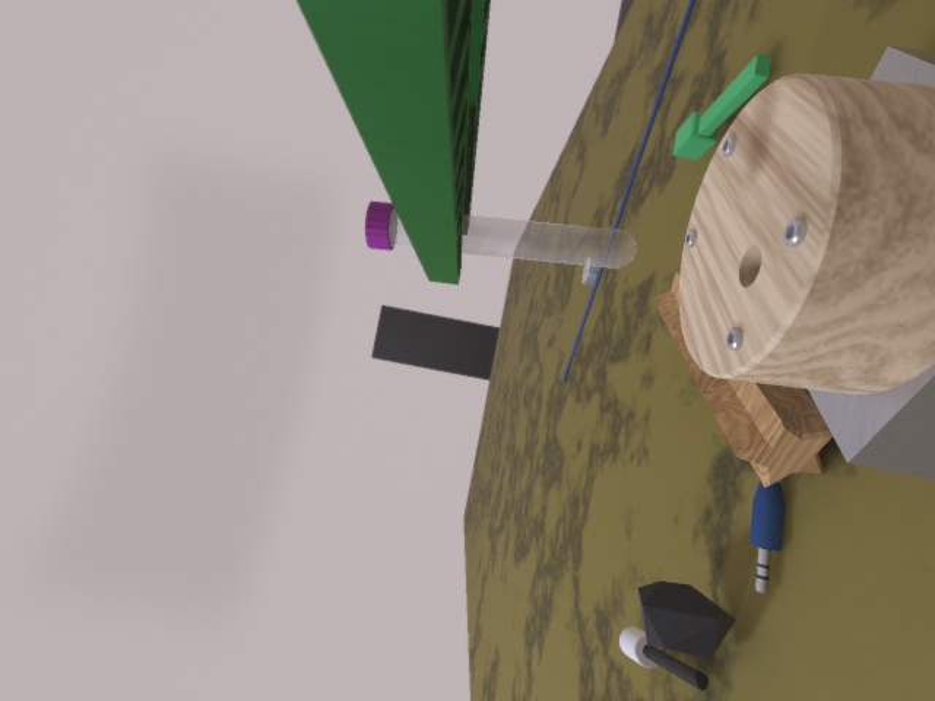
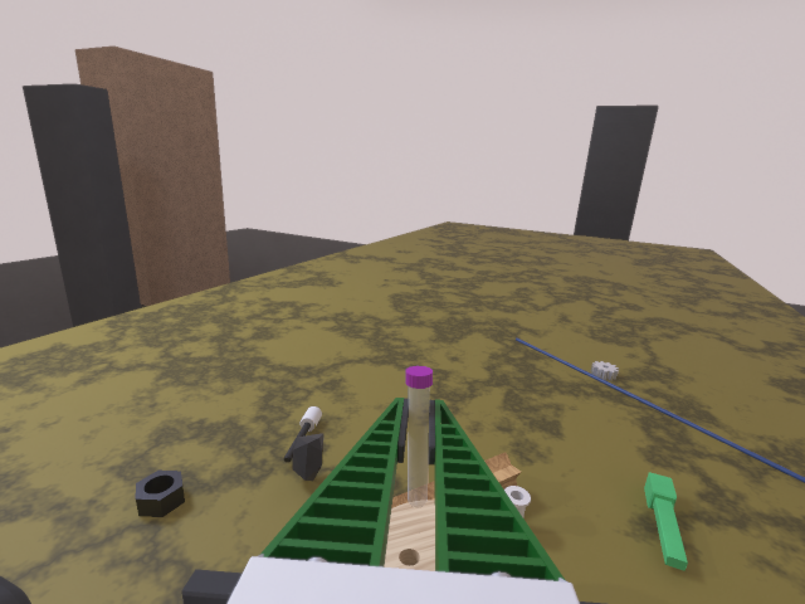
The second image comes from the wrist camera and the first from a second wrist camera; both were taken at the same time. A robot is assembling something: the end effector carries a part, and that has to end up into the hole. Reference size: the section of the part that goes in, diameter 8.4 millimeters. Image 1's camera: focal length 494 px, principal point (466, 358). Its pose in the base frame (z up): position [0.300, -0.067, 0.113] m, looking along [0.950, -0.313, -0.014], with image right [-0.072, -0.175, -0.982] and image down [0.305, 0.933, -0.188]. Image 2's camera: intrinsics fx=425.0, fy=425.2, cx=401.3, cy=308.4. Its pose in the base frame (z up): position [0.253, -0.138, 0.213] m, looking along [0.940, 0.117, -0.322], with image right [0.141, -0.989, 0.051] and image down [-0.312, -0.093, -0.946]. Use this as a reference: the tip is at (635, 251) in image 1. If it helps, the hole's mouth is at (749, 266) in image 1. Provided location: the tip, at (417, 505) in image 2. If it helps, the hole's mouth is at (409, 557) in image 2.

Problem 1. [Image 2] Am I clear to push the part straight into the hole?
Not yet. Shift the part 2.7 mm left and 2.6 mm closer to the camera. Then push it straight in.
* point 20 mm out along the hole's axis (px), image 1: (655, 255)
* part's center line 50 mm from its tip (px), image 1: (414, 229)
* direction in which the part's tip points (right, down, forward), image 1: [0.99, 0.11, -0.04]
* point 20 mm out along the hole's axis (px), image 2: (410, 516)
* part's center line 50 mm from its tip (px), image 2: (418, 394)
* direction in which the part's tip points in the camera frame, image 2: [0.00, 0.97, 0.24]
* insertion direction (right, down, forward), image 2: [-0.02, 0.97, 0.24]
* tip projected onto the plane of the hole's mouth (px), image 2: (415, 552)
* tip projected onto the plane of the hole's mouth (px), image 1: (742, 263)
